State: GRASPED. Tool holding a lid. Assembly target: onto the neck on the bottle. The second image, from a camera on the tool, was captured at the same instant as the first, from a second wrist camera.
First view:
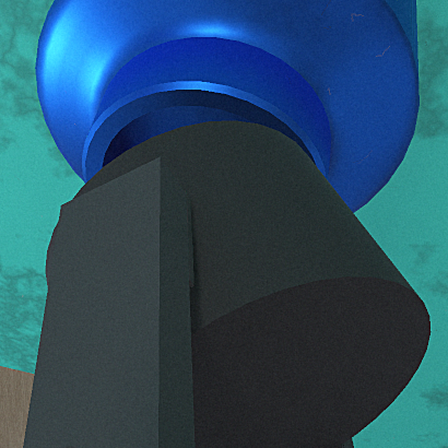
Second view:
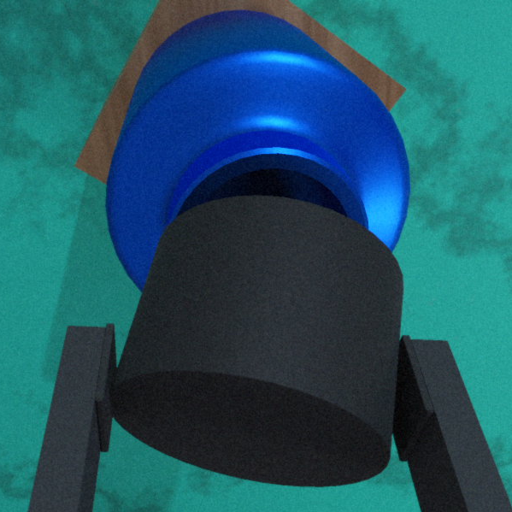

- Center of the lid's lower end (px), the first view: x=187, y=244
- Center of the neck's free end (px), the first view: x=200, y=190
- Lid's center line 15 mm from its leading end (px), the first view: x=226, y=317
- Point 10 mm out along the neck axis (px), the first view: x=189, y=235
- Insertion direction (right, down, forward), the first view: [0.19, -0.77, 0.61]
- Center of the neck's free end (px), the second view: x=267, y=250
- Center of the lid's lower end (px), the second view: x=275, y=279
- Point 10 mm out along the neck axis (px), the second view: x=274, y=274
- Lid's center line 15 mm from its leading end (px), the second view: x=260, y=353
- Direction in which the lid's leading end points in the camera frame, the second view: [0.22, -0.85, 0.48]
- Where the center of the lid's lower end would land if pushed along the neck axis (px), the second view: x=267, y=250
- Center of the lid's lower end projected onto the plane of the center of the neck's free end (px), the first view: x=200, y=190

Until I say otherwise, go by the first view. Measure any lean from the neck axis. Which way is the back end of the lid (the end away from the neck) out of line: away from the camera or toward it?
Toward it

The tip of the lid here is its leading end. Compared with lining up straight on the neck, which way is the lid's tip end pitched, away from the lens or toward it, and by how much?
Away from the lens, 8°

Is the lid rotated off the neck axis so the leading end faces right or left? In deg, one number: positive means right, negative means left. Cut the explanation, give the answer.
-30
